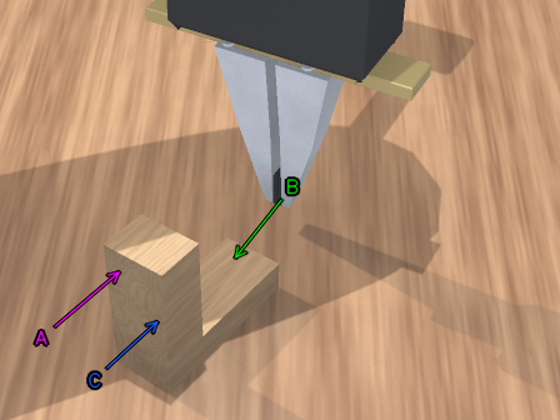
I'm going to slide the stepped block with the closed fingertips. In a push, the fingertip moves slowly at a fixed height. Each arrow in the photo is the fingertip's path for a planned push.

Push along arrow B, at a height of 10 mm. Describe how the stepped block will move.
It slides along with almost no turn.
